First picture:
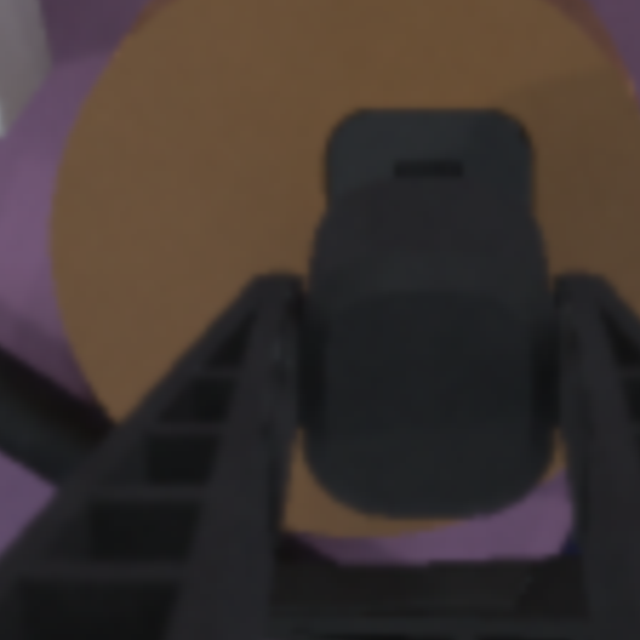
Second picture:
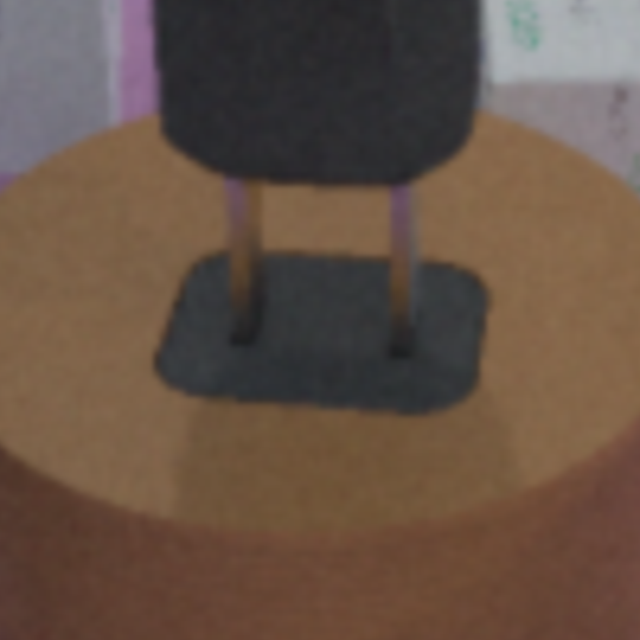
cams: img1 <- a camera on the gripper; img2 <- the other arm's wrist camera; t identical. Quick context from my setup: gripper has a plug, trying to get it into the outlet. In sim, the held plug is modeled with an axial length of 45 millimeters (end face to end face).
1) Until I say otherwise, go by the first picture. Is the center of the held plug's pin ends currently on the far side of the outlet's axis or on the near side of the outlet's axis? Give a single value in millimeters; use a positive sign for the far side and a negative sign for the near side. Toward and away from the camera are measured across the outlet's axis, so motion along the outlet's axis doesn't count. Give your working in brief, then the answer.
The first picture: leading end at (428, 232), outlet at (429, 232)
The second picture: leading end at (327, 324), outlet at (325, 326)
Let g be the gap along the axis, d the offset away from the first picture's camera, and s the offset to the right in the first picture
s ≈ 0.0 mm
In the first picture it looks -0.1 mm out along the axis: 0.3 g + 0.95 d = -0.1
In the second picture it looks 0.1 mm out along the axis: 0.8 g + 0.1 d - 0.59 s = 0.1
Solving: g = 0.1 mm, d = -0.2 mm
Answer: -0.2
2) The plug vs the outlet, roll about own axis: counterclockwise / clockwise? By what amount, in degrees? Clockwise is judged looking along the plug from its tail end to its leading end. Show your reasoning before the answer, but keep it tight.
Across its leading end, its midline runs from (396, 232) to (460, 232)
Matched to the outlet, that would run from (396, 232) to (460, 232)
So it's rolled about 0°
Answer: 0 degrees
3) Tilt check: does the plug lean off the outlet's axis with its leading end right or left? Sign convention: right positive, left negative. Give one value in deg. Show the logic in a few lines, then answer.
Leading end at (428, 232)
30 mm back along its center line: (428, 336)
If it were straight, that would be at (428, 336)
The difference has a component of 0.0 px left
At about 11.55 px/mm, that's 0.0 / 11.55 = 0.0 mm
Its tail end leans asin(0.0 / 30) = 0° that way
Answer: 0
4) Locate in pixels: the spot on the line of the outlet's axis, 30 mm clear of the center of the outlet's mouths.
(429, 337)
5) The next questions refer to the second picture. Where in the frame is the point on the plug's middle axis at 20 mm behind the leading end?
(322, 111)
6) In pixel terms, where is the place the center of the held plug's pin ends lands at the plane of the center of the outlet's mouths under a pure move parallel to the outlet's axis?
(327, 325)
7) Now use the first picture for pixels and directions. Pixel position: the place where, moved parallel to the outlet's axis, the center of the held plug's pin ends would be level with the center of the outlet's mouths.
(428, 231)
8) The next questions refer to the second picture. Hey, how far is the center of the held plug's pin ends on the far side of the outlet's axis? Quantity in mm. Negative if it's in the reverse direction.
0.0
